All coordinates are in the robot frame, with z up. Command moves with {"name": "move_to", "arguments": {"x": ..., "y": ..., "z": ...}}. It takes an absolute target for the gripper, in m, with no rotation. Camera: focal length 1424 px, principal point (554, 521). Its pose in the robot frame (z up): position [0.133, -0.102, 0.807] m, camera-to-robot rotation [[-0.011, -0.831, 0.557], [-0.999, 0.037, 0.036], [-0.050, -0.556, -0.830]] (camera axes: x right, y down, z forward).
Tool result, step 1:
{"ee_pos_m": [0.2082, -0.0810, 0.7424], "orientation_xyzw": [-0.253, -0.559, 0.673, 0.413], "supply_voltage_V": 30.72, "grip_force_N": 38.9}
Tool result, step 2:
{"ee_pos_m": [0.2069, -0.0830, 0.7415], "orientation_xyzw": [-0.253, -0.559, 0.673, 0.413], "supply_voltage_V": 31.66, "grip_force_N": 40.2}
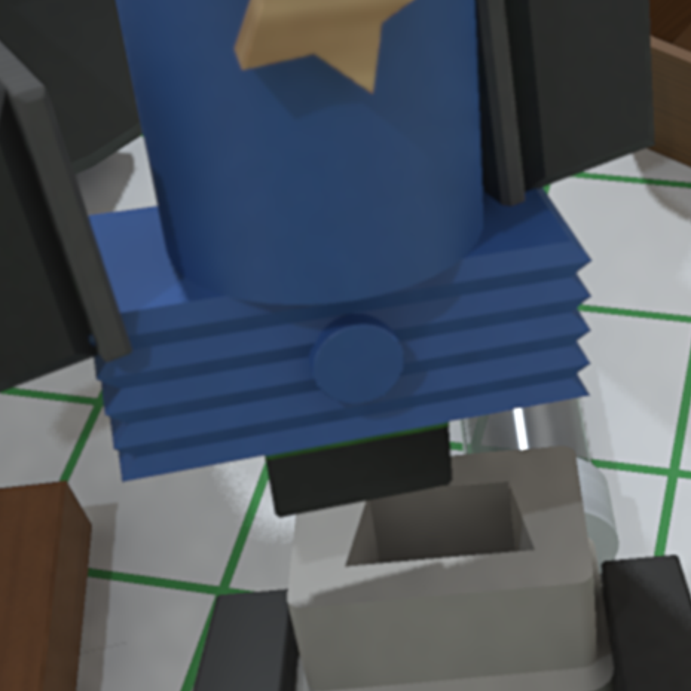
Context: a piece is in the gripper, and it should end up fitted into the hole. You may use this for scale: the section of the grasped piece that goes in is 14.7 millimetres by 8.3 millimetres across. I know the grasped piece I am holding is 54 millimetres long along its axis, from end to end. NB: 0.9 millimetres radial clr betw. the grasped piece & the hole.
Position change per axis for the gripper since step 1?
[-0.0013, -0.0020, -0.0009]

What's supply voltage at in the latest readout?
31.66 V

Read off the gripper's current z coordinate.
0.7415
